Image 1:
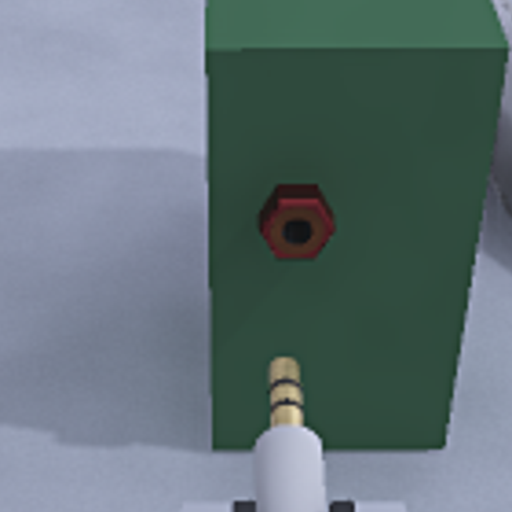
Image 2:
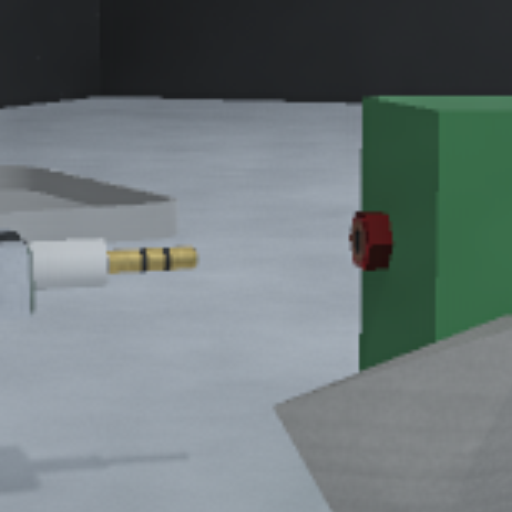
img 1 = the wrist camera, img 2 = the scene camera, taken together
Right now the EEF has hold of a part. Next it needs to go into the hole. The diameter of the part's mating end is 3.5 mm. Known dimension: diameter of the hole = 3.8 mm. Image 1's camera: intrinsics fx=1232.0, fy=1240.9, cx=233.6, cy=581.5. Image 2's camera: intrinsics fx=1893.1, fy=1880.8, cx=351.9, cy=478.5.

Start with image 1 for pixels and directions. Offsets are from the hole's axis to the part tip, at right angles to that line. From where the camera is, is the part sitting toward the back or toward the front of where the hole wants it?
back
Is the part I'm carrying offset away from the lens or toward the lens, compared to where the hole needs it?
It's offset away from the lens.
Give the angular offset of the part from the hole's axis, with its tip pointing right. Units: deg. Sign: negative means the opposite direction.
+1
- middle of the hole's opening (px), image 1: (297, 231)
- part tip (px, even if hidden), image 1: (284, 366)
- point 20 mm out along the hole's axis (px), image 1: (305, 326)
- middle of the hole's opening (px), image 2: (358, 241)
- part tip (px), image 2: (196, 257)
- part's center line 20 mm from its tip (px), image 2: (63, 264)
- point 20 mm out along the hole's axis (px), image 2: (231, 245)
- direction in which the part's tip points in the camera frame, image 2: [0.96, -0.09, 0.28]
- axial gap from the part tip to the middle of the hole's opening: 25 mm
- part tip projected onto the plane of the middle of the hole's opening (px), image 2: (352, 251)
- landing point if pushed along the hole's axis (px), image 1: (276, 246)
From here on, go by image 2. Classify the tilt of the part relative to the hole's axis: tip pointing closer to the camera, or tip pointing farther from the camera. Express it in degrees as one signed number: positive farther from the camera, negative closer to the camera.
-1
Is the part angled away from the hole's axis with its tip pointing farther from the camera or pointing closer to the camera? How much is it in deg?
closer, 1°
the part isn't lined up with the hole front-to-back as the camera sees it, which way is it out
back, away from the camera
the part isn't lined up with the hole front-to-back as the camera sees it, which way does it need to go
forward, toward the camera
